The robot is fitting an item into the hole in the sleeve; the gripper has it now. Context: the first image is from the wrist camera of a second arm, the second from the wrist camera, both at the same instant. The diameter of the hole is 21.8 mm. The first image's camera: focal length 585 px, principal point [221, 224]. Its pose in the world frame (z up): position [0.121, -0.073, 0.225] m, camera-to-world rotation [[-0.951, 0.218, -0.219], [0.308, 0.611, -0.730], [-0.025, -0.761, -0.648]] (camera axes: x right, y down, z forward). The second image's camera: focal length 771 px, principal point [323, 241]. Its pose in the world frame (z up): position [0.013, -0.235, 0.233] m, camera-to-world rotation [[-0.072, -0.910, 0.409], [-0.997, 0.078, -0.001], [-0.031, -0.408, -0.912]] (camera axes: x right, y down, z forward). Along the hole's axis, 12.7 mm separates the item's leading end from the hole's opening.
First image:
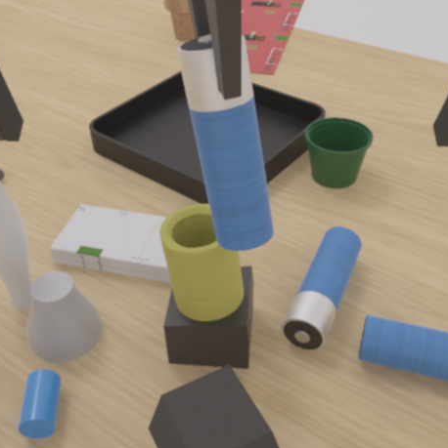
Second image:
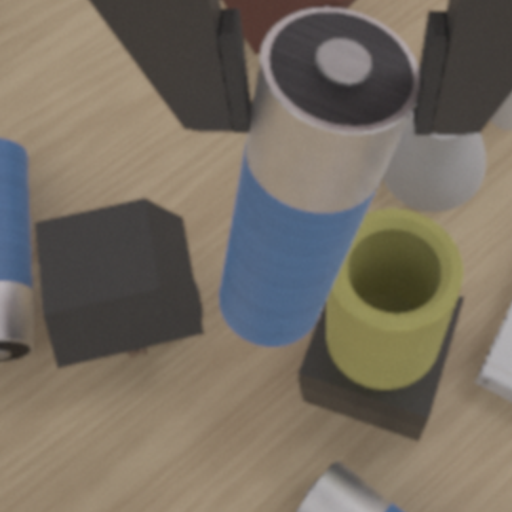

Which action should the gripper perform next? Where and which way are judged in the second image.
Tilt the item's tail end 11° left, pivoting on its leading end. Shift the item 27 mm right and 15 mm farther from the camera. Then guide it straight in.

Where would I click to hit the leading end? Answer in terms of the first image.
[245, 236]

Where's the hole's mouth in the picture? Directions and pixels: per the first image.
[196, 226]

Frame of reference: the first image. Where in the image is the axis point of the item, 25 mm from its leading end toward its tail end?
[234, 173]

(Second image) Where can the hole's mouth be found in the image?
[395, 266]

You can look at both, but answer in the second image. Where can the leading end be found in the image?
[269, 299]

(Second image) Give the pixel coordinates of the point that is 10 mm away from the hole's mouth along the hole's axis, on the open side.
[398, 245]

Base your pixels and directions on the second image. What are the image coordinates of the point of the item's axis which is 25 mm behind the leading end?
[288, 239]

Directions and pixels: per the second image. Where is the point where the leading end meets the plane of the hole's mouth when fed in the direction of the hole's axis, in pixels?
[273, 323]

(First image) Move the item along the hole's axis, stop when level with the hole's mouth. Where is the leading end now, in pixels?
[248, 261]
